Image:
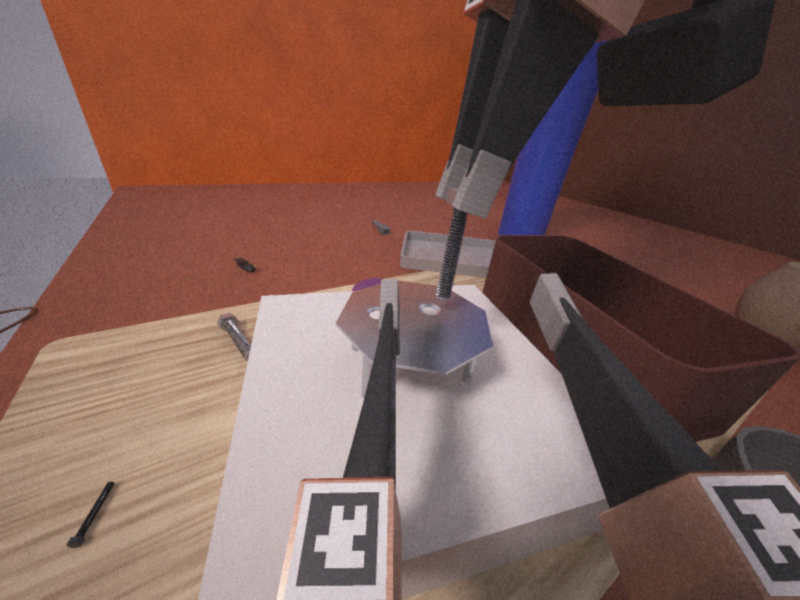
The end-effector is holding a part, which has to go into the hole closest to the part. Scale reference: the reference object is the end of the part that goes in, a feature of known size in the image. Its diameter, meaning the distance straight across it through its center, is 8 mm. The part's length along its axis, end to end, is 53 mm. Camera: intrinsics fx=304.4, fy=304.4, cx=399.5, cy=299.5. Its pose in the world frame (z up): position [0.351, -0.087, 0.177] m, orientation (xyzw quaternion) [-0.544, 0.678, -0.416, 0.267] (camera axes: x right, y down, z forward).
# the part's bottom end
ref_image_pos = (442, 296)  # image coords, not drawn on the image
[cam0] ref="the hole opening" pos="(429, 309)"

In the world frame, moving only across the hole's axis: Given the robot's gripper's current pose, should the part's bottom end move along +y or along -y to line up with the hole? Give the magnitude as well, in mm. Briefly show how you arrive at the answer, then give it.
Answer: Move right ≈ -5.5 mm, along [-0.44, -0.90, 0.00]
Move farther from the camera ≈ -0.1 mm, along [0.90, -0.44, 0.00]
y: -5.5 × -0.9 + -0.1 × -0.44 = 5.0 mm
=> 5.0 mm +y
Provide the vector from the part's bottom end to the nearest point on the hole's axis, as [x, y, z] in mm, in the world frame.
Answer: [2.4, 5.0, 0.0]
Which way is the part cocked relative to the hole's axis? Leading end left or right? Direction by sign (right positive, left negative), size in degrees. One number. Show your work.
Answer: Leading end at (442, 296)
30 mm back along its center line: (454, 239)
If it were straight, that would be at (453, 241)
The difference has a component of 1.4 px right
At about 2.14 px/mm, that's 1.4 / 2.14 = 0.7 mm
Its upper end leans asin(0.7 / 30) = 1° that way, so its leading end points left
=> -1
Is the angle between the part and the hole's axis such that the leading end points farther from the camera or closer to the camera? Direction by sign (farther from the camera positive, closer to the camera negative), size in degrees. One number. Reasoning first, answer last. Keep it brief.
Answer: If it were straight, the part would be seen about 61° from end-on
It's seen about 69° from end-on
Its upper end leans 69 - 61 = 8° farther from the camera, so its leading end points closer to the camera
=> -8
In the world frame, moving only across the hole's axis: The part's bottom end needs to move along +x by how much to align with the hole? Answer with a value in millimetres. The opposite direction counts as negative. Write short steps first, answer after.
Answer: Move right ≈ -5.5 mm, along [-0.44, -0.90, 0.00]
Move farther from the camera ≈ -0.1 mm, along [0.90, -0.44, 0.00]
x: -5.5 × -0.44 + -0.1 × 0.9 = 2.3 mm
=> 2.3
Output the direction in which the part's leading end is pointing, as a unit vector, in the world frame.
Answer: [-0.12, 0.08, -0.99]
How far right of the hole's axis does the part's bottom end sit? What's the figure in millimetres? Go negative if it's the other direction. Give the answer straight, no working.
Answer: 5.5
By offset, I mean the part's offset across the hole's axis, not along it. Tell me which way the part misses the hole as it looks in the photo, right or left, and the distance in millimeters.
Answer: Right, 5.5 millimeters
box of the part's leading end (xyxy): [435, 294, 450, 299]
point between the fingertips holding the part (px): (459, 206)
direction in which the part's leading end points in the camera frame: [-0.14, 0.91, 0.39]
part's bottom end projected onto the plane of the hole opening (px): (440, 310)
